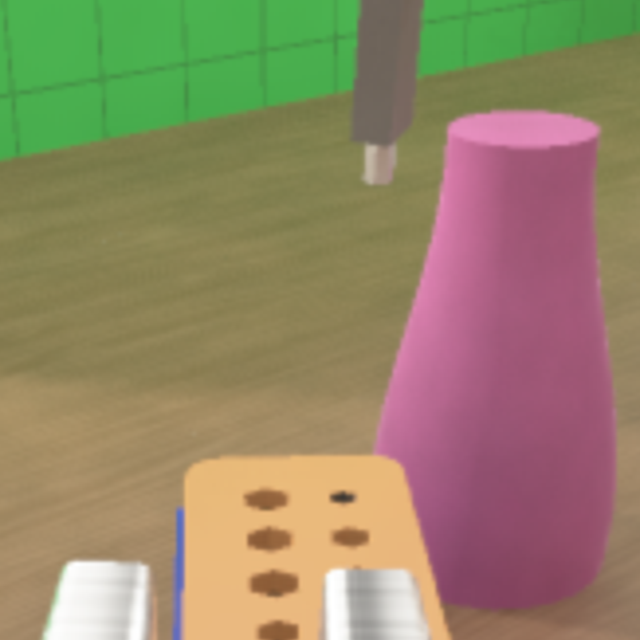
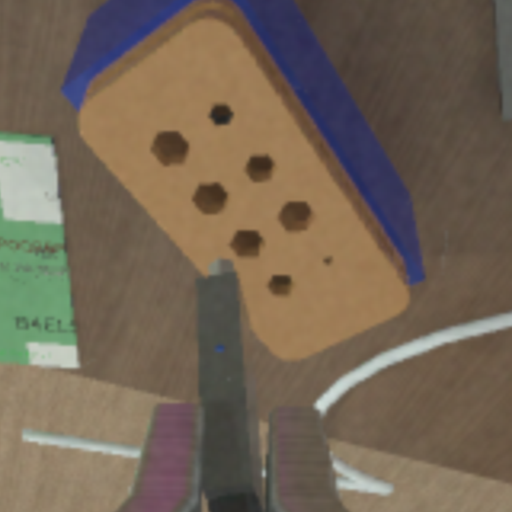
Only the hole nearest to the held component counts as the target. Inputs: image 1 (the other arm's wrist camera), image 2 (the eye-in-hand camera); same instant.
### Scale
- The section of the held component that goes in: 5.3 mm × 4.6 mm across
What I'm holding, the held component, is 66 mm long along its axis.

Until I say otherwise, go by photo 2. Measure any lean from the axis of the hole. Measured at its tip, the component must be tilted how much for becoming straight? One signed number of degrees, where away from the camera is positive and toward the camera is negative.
+4°
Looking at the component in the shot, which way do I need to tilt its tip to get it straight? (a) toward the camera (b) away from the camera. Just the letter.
b
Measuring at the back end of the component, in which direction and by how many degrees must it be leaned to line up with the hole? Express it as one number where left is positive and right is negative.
+6°
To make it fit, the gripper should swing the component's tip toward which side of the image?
Right
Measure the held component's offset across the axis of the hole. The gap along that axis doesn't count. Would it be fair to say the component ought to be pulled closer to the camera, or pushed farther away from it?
pushed
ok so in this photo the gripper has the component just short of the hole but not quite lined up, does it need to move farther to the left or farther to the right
farther to the left
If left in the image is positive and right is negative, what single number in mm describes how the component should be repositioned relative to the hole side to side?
+3 mm
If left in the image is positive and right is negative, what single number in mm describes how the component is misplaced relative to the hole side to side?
-3 mm
